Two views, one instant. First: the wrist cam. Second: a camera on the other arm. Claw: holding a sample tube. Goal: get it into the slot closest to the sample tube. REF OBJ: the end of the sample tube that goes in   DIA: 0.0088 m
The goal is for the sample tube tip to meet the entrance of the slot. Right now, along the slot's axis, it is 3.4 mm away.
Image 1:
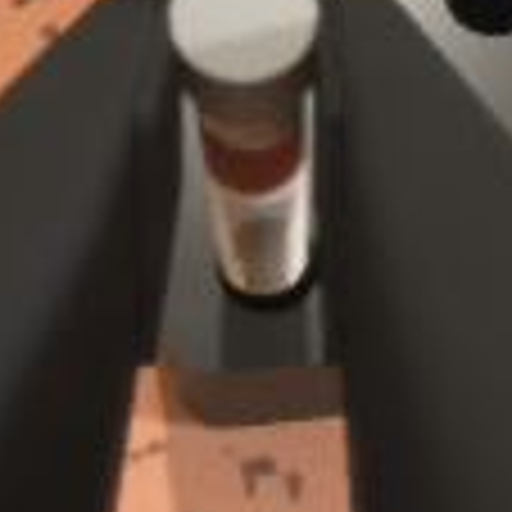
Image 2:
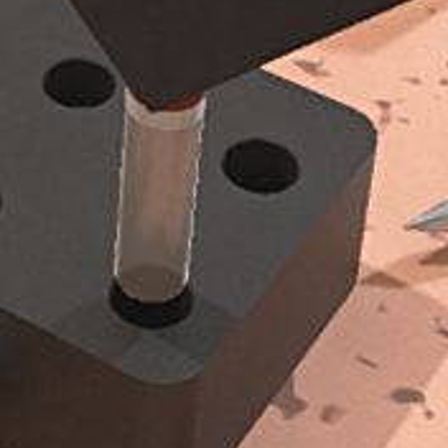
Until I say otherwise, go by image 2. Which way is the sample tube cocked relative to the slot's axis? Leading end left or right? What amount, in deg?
0°
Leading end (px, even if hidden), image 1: (263, 255)
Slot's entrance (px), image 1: (267, 266)
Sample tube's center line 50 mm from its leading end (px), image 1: (246, 48)
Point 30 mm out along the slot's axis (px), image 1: (258, 160)
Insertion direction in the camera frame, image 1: [0.02, 0.44, 0.90]
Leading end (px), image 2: (150, 277)
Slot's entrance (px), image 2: (150, 295)
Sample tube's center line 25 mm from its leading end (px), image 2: (163, 120)
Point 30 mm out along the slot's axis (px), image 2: (165, 108)
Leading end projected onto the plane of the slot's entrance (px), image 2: (149, 297)
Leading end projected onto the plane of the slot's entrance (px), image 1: (264, 266)
